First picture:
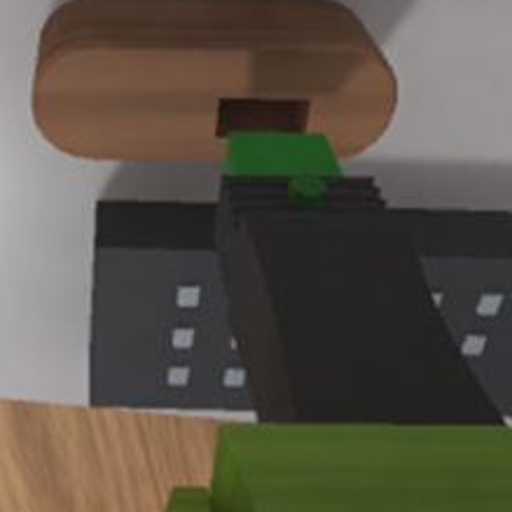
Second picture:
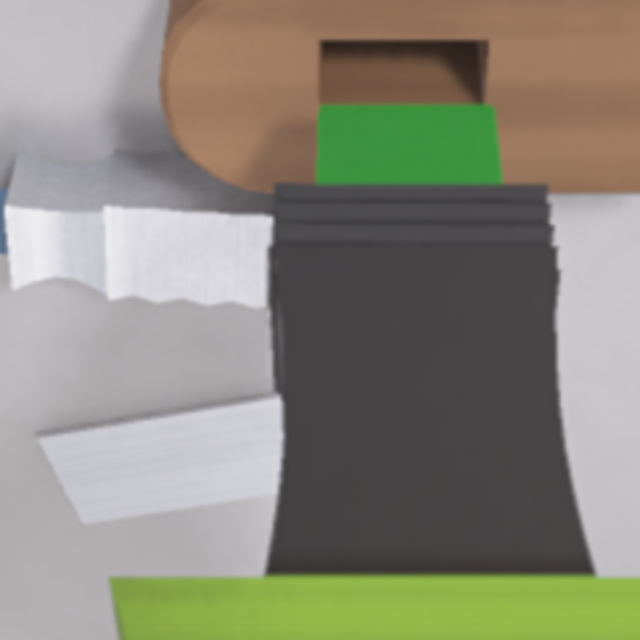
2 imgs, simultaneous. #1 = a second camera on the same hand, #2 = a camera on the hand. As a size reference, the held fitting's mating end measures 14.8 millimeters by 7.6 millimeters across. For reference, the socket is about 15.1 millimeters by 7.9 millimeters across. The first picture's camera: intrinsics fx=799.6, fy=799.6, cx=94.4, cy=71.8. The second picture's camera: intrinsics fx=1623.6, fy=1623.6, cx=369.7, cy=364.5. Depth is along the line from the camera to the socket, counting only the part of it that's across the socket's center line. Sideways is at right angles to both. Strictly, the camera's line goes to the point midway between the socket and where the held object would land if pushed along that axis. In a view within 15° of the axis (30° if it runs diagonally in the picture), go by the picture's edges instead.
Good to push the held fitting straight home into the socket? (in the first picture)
Yes. It's lined up and straight, so push it straight in.
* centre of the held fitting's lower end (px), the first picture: x=273, y=151
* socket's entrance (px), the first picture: x=262, y=119
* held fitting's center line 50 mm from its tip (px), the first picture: x=367, y=436
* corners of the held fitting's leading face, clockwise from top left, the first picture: x=230, y=132, x=321, y=133, x=314, y=171, x=225, y=170
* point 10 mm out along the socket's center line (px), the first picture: x=273, y=154
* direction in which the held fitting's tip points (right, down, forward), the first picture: [0.00, -0.49, 0.87]
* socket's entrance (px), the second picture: x=403, y=77
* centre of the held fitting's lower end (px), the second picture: x=405, y=139
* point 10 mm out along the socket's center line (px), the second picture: x=405, y=143
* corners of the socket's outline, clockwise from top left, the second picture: x=318, y=39, x=489, y=40, x=484, y=114, x=319, y=114
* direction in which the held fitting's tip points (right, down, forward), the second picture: [-0.01, -0.69, 0.72]
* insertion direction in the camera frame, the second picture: [-0.01, -0.69, 0.72]
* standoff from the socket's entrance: 9 mm
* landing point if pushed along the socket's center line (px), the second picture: x=403, y=77
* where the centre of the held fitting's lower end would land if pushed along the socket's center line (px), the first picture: x=262, y=119
